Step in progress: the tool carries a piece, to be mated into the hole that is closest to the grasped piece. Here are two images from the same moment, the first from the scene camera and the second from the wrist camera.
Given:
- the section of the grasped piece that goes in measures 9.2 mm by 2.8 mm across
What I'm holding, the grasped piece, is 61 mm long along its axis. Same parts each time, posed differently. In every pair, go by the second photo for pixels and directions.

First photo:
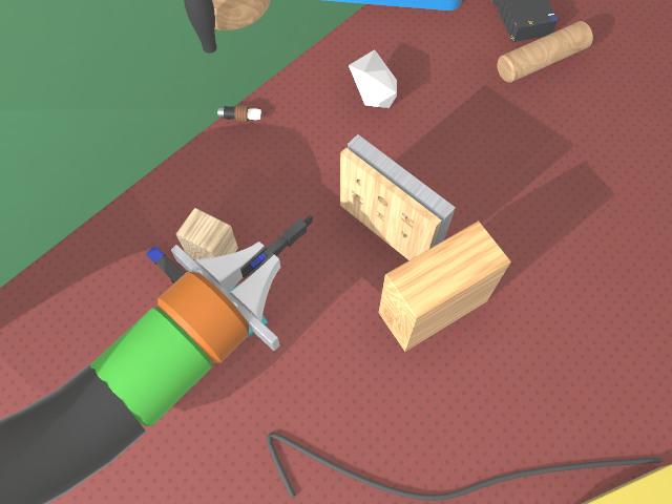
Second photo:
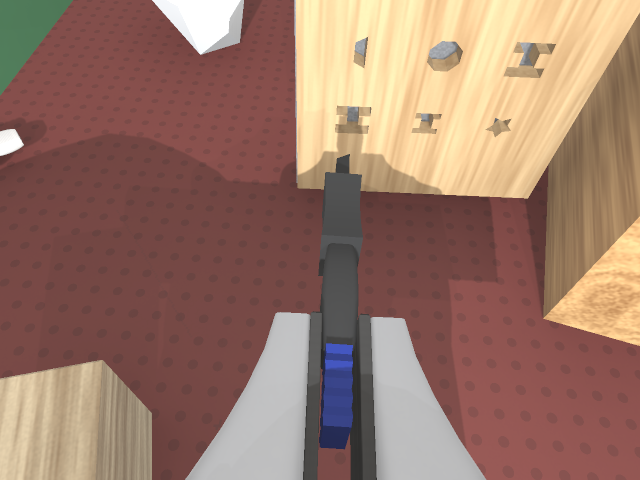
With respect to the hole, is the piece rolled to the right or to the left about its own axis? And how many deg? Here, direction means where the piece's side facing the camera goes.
right, 1°
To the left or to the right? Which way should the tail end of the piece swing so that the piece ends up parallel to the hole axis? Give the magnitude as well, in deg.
right, 1°
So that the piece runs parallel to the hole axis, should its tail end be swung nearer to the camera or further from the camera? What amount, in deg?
further, 5°
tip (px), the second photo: (341, 168)
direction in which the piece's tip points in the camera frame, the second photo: [0.05, -0.76, 0.65]
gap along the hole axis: 48 mm

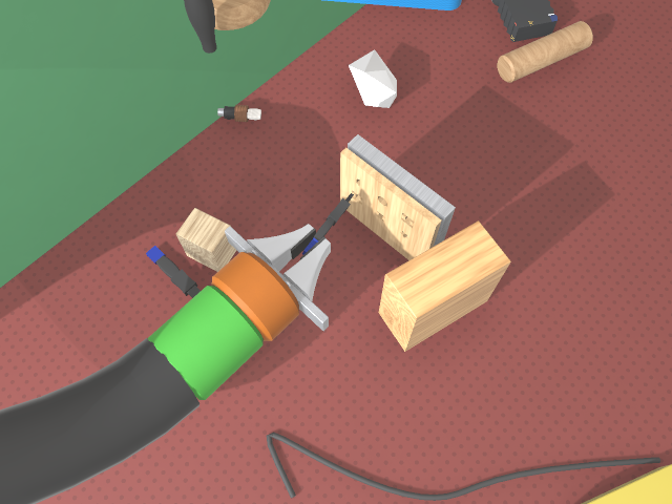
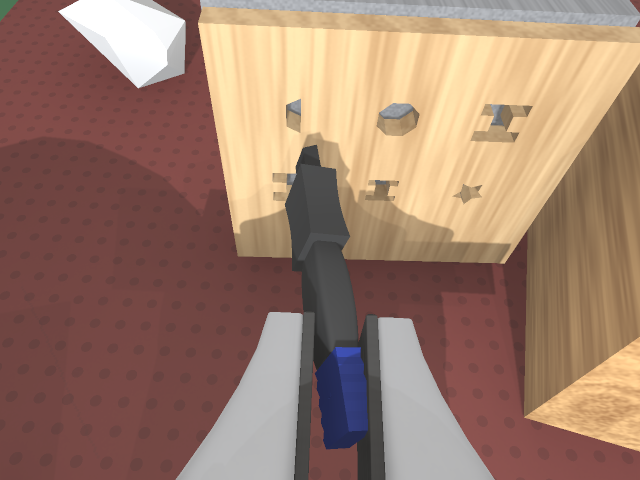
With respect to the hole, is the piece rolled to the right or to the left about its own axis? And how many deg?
right, 16°
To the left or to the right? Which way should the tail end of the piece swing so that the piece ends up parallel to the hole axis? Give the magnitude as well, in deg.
left, 7°
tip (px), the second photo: (304, 157)
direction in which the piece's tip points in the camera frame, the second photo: [-0.13, -0.80, 0.59]
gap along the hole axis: 11 mm

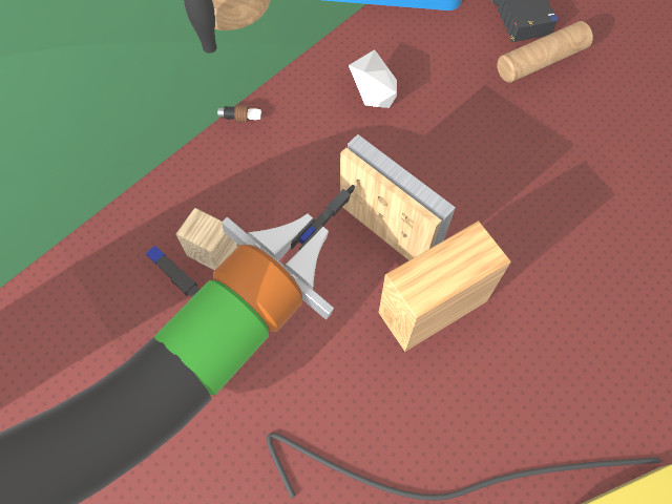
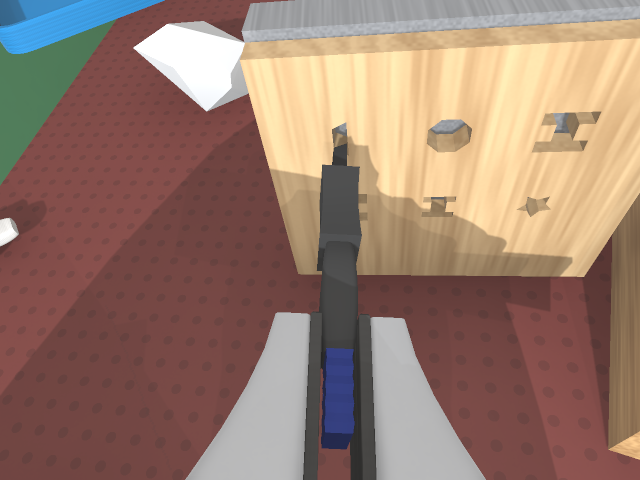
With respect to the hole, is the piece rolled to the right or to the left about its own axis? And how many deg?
right, 9°
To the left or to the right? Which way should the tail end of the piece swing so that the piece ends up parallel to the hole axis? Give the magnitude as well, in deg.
left, 3°
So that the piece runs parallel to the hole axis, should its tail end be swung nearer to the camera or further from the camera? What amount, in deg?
0°
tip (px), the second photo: (338, 157)
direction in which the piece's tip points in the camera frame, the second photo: [0.03, -0.81, 0.59]
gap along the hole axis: 6 mm

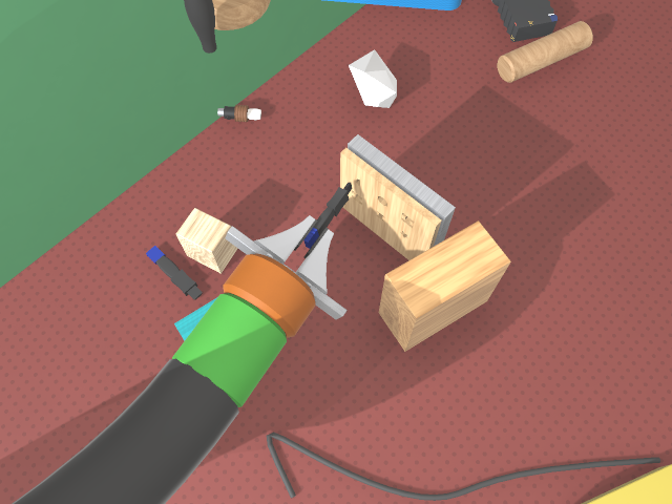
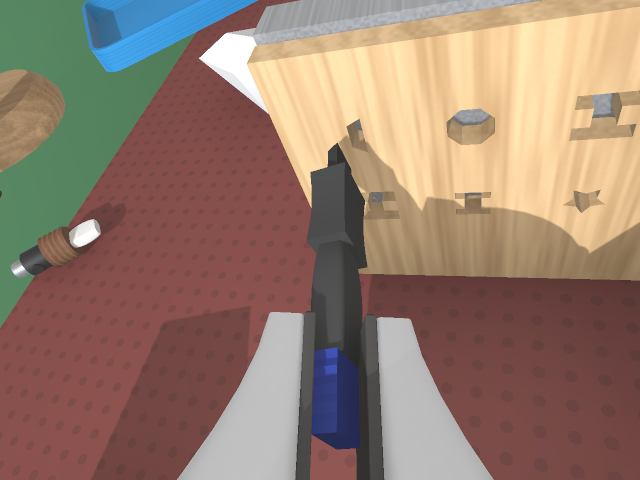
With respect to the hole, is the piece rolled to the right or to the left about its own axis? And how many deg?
left, 7°
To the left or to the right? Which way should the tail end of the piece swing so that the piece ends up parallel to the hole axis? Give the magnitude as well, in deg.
left, 9°
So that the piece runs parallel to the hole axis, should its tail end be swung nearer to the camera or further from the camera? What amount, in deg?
further, 3°
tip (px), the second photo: (338, 157)
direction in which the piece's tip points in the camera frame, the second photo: [0.03, -0.81, 0.59]
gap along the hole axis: 5 mm
